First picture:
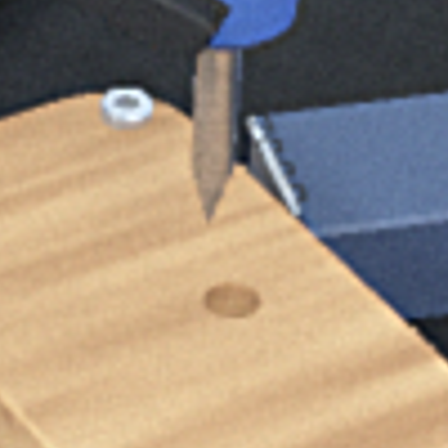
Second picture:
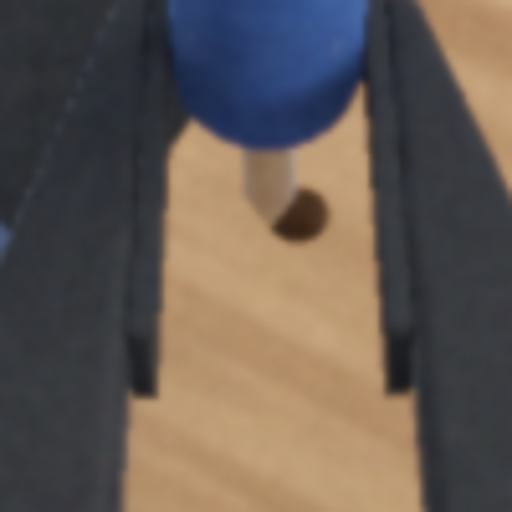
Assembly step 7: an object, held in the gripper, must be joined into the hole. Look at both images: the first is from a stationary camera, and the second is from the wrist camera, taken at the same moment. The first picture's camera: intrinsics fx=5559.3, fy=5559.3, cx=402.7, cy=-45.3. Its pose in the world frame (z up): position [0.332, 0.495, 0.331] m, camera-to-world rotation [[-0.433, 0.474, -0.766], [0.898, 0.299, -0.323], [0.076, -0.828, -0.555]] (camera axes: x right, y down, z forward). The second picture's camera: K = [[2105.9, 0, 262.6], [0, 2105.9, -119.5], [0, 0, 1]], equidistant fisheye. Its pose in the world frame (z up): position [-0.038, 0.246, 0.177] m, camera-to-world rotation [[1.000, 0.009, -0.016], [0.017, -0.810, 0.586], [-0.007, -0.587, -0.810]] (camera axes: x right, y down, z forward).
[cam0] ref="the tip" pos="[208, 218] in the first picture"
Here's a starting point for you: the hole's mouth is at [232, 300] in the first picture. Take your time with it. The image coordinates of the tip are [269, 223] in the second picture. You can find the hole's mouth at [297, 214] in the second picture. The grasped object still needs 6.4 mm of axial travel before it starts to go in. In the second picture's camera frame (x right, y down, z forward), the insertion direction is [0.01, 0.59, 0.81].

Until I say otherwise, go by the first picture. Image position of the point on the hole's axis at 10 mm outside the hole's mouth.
[238, 213]

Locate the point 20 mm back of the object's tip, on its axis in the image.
[221, 40]

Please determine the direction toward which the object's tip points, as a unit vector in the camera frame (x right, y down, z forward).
[-0.08, 0.83, 0.56]

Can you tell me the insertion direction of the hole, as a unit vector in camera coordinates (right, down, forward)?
[-0.08, 0.83, 0.56]

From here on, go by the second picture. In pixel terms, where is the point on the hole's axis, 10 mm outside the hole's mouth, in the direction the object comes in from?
[298, 157]

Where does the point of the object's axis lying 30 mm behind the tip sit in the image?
[267, 24]

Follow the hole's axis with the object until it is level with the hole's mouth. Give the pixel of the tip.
[269, 257]

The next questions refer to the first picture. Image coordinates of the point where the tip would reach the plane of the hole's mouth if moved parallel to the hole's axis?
[204, 274]

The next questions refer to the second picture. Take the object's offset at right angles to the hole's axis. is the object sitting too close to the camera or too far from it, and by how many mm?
too close to the camera, 4.0 mm

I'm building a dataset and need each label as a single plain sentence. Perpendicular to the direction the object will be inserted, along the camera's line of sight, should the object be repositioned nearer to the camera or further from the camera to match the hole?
It should be repositioned further from the camera.

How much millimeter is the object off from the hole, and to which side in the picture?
2.3 mm to the left

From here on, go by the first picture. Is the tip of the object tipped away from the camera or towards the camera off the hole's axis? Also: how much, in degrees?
0.0 degrees
